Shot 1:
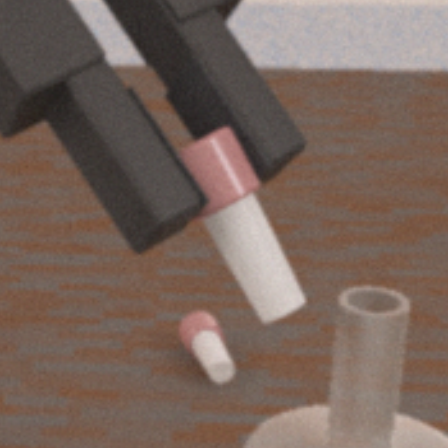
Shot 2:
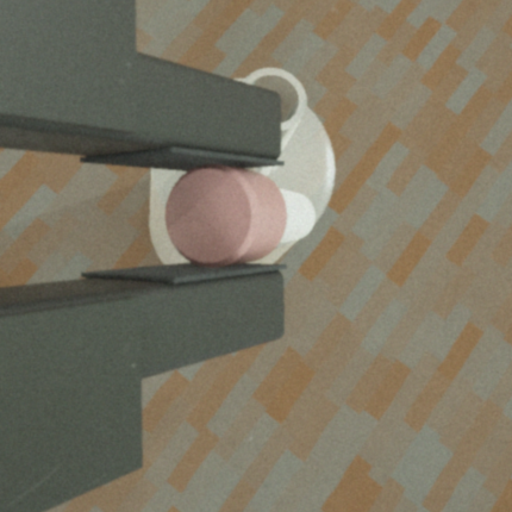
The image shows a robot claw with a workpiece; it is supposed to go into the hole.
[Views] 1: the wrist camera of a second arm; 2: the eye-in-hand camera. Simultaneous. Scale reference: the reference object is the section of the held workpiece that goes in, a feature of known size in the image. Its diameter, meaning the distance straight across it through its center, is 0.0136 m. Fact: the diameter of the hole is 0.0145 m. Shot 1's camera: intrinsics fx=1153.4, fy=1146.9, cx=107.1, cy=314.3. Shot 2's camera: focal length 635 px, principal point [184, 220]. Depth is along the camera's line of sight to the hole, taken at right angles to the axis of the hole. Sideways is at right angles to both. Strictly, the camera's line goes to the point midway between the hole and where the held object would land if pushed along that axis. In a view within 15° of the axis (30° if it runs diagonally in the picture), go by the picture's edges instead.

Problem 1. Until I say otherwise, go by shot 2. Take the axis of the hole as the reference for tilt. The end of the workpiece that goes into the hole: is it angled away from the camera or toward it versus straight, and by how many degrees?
Away from the camera, 29°
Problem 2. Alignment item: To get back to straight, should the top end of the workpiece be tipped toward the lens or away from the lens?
The top end should be tipped 29° away from the lens.
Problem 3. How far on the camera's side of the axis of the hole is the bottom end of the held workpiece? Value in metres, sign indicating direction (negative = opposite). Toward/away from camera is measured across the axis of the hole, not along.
0.028
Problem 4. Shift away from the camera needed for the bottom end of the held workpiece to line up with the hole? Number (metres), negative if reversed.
0.028
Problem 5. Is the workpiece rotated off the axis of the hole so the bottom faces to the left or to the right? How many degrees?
19 deg right
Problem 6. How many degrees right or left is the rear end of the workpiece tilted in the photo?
19° left.
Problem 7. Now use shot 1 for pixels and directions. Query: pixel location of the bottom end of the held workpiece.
[283, 311]
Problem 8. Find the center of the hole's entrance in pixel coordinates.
[374, 301]
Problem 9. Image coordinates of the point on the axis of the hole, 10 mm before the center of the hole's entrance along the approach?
[377, 266]
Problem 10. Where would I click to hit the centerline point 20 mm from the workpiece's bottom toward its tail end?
[245, 240]
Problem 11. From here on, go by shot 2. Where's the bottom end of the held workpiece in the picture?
[291, 216]
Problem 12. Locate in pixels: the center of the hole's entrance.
[272, 99]
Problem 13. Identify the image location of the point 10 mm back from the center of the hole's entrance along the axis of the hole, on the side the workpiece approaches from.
[280, 82]
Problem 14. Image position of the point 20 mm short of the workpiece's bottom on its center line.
[262, 216]
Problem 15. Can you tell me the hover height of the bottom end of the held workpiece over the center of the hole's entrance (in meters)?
0.007
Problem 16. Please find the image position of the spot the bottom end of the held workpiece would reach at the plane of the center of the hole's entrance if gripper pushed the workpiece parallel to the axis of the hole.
[285, 223]
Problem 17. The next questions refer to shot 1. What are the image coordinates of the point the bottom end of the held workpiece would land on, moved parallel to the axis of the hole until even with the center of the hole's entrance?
[282, 336]
